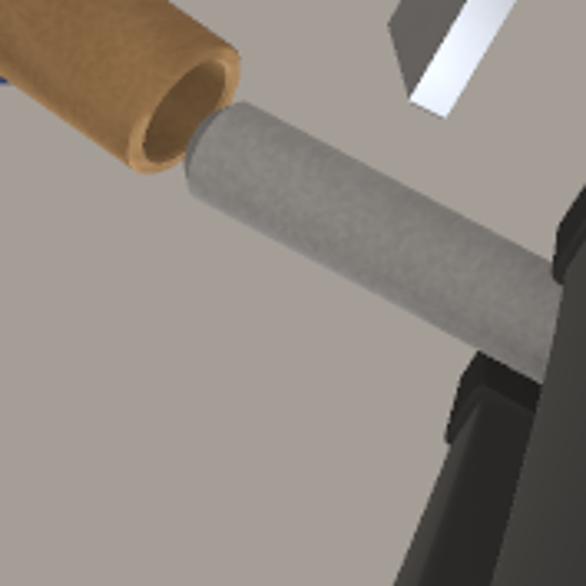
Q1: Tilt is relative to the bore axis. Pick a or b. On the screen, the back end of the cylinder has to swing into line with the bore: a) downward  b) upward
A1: a

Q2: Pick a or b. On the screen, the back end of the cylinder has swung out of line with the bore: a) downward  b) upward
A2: b

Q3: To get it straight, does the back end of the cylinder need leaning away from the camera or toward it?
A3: Away from the camera

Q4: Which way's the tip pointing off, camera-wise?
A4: Away from the camera.

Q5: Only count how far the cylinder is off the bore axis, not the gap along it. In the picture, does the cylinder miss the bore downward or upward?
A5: It misses downward in the picture.

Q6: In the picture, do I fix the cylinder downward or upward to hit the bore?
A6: Fix it upward in the picture.

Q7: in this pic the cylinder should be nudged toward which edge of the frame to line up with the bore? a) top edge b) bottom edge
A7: a
